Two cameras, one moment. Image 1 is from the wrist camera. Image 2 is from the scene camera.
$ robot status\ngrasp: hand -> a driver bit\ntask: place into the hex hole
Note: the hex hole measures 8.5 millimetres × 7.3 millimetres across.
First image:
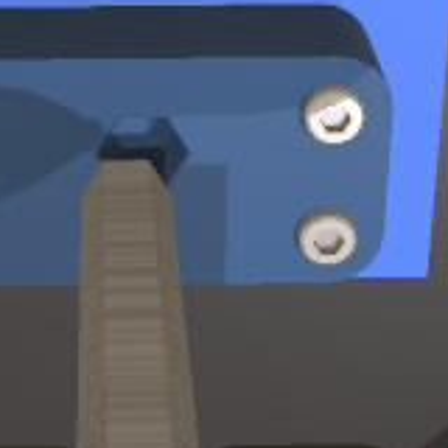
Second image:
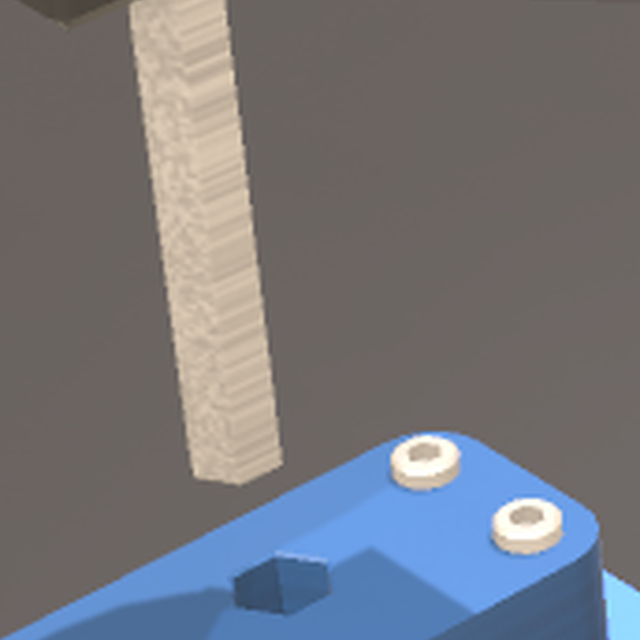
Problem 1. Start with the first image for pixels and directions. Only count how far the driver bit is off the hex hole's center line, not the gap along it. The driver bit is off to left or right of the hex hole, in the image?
Left

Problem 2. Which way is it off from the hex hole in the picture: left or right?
Left

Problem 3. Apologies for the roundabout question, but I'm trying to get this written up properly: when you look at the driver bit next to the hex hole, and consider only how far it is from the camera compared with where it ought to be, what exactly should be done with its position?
Move it farther from the camera

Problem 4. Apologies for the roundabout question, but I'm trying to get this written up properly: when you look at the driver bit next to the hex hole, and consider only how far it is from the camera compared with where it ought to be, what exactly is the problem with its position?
It's too close to the camera

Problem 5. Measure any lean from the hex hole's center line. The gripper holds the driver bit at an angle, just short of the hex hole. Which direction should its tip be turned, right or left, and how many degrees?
Right, 2 degrees

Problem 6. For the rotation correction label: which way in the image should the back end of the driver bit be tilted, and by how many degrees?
Left, 2°
